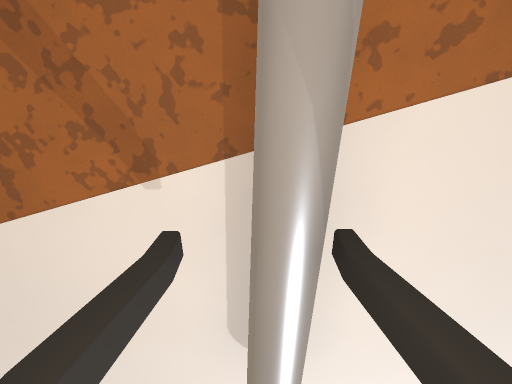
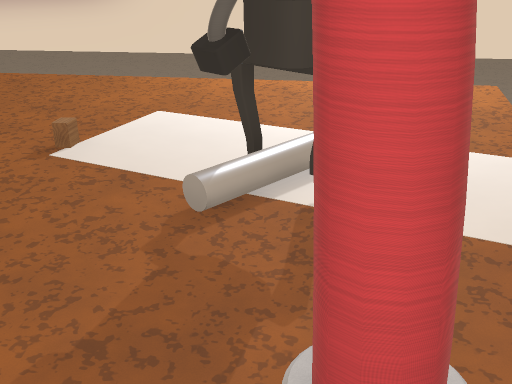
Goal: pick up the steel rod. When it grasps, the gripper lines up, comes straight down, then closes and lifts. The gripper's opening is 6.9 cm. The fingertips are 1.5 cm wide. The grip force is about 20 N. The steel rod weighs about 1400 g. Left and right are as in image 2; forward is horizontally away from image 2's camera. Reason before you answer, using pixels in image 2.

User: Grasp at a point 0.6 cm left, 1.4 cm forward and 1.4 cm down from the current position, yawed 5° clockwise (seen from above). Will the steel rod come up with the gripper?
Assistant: Open fingertips: (254, 163) and (303, 181)
Their height above the table: 0.7 cm
Way in: clear.
The fingers overlap it by 2.7 cm from their tips.
Width at the pads: 3.3 cm
Once gripped, the pads press on it head-on.
Weight: about 1400 g
Center of mass: (277, 162), 0.2 cm horizontally from the middle of where it's gripped
The pads can hold that.
Answer: Yes
